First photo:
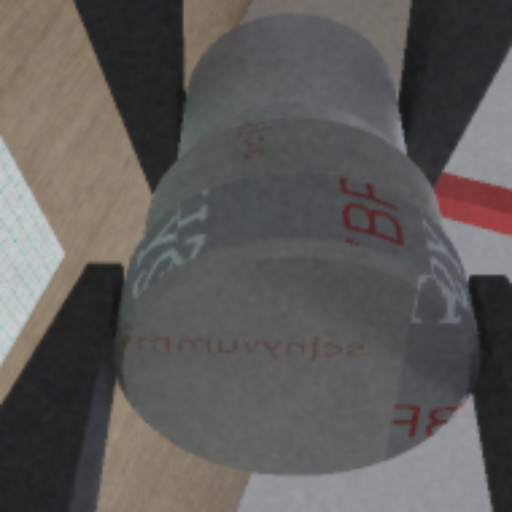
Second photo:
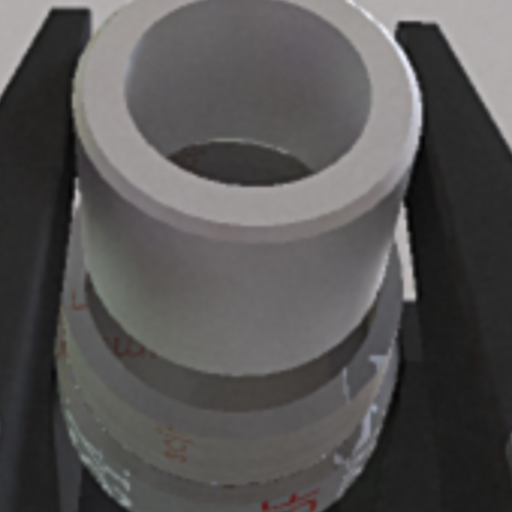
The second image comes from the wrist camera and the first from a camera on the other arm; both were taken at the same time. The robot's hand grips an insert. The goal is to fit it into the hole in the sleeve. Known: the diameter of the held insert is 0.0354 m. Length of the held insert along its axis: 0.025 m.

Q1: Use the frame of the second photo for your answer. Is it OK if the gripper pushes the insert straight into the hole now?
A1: Yes. It's lined up and straight, so guide it straight in.
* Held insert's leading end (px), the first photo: [292, 200]
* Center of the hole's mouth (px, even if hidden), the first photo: [292, 235]
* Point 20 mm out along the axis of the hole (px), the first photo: [291, 149]
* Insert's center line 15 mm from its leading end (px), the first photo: [291, 139]
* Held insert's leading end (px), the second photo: [234, 225]
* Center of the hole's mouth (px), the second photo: [231, 261]
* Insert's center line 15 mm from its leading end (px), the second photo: [241, 145]
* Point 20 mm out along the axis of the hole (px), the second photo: [240, 160]
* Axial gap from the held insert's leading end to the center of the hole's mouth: 8 mm
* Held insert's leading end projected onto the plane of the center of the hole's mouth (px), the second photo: [231, 261]
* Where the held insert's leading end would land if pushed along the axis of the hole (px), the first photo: [292, 235]
